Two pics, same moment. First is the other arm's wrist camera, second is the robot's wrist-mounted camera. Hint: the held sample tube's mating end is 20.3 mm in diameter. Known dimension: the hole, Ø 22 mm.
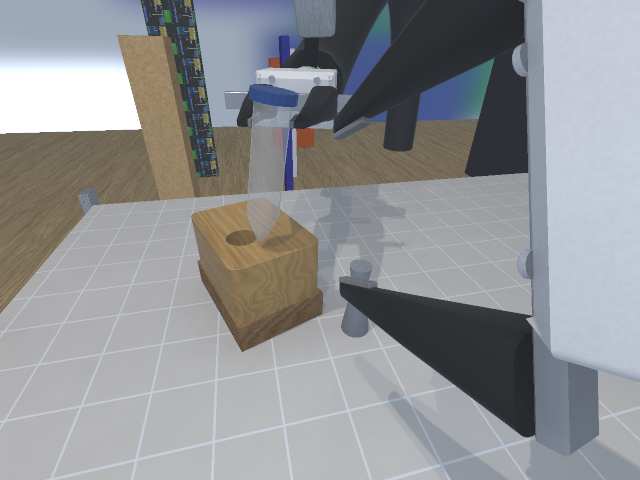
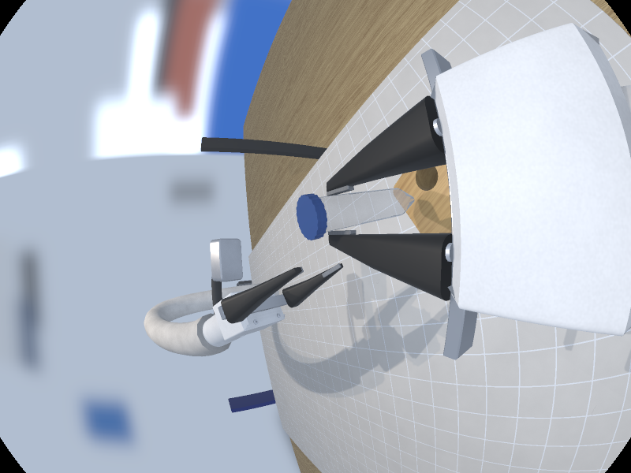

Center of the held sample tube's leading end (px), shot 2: (411, 199)
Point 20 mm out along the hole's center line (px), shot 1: (238, 212)

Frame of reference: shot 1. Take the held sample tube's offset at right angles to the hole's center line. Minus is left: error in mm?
12.6 mm

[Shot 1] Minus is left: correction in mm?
-12.6 mm

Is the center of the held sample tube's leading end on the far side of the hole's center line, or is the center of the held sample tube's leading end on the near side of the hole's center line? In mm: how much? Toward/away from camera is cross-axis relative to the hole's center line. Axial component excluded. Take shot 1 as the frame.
Near side, 16.1 mm

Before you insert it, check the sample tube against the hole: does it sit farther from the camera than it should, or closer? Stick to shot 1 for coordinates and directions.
Closer
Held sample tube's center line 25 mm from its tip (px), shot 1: (263, 205)
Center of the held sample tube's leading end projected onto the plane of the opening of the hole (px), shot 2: (417, 200)
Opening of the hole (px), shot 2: (426, 176)
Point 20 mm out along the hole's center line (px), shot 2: (410, 173)
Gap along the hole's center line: 6.7 mm
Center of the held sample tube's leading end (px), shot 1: (260, 239)

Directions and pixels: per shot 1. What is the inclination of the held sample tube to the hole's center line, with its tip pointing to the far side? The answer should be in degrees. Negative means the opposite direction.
3

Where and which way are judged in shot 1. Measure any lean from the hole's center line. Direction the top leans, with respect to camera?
Toward the camera.
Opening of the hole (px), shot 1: (241, 237)
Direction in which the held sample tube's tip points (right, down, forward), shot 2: [0.87, -0.20, 0.46]
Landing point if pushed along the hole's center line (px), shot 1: (261, 247)

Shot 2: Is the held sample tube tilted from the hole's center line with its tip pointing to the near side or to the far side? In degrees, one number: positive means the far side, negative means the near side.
3
